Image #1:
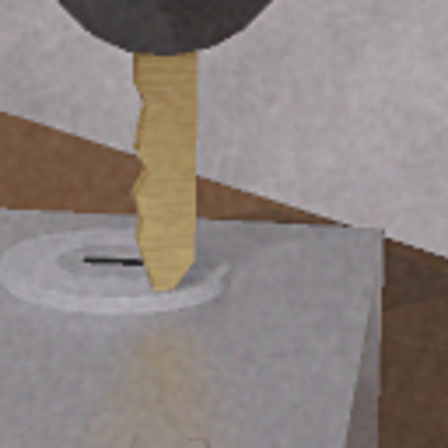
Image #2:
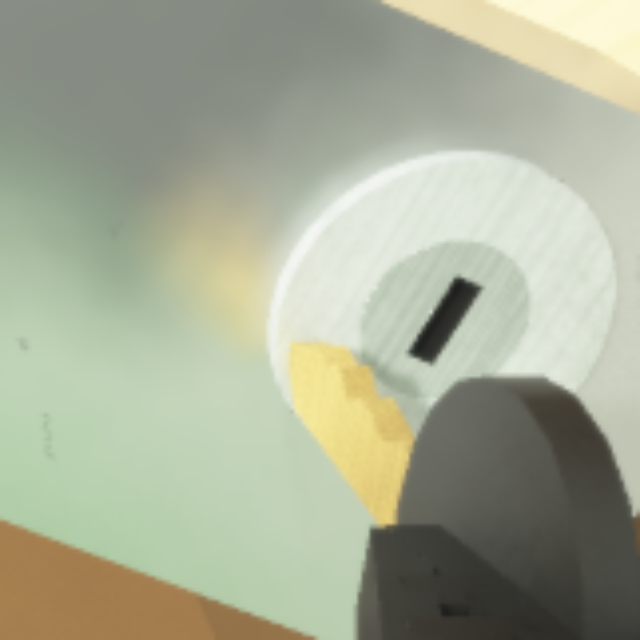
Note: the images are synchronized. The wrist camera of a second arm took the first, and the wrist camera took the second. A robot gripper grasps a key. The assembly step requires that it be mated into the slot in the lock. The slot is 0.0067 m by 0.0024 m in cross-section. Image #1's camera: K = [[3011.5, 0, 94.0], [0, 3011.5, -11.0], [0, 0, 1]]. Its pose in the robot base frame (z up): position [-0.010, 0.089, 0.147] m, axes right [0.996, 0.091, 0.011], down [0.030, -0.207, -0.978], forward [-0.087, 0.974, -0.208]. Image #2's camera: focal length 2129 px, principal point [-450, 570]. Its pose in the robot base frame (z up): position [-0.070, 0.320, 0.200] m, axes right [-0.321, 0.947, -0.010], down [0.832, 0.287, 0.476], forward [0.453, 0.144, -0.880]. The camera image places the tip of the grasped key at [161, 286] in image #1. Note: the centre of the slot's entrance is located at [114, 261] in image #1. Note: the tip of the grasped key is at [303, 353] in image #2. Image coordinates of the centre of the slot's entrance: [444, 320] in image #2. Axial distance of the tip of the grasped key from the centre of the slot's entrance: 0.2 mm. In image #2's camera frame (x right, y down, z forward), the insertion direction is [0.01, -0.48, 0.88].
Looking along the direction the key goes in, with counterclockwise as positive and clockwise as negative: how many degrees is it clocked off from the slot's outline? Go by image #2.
23°
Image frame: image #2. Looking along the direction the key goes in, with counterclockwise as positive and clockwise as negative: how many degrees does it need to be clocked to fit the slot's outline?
-23°
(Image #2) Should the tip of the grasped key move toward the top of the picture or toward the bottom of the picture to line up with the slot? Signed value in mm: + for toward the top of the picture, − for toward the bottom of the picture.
2.6
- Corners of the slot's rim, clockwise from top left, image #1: [85, 256], [146, 260], [143, 266], [82, 263]
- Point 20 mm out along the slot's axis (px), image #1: [116, 82]
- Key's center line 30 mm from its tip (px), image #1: [165, 8]
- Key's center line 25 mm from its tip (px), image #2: [420, 502]
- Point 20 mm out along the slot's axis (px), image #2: [553, 433]
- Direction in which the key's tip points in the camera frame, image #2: [0.01, -0.48, 0.88]
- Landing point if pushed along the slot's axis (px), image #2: [303, 352]
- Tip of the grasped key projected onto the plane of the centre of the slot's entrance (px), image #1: [161, 288]
